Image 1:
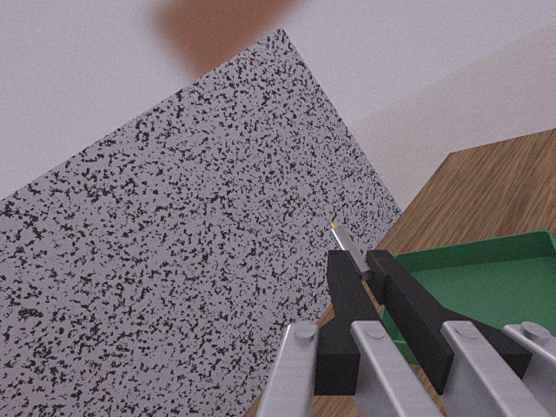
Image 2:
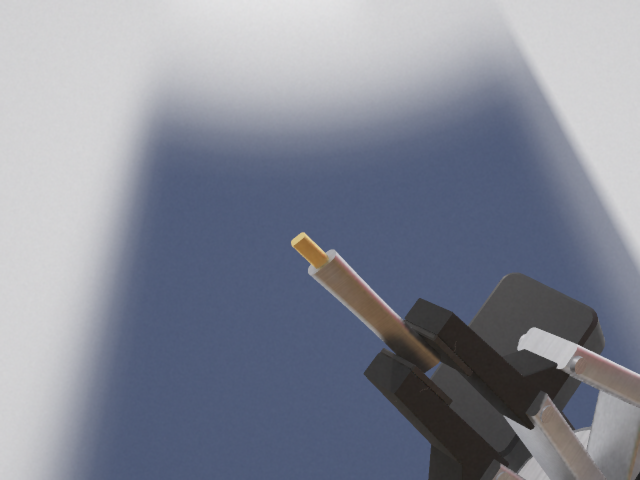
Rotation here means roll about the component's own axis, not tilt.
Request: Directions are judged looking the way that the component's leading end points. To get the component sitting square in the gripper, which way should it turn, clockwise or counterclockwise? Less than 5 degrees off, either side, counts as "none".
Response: clockwise

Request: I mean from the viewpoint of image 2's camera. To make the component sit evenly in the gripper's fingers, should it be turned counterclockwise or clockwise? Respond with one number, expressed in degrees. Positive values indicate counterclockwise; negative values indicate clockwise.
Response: 27

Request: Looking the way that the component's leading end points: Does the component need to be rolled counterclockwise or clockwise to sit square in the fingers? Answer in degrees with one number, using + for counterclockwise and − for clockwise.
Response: -27

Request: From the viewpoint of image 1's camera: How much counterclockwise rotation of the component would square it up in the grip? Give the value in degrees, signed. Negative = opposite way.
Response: -27
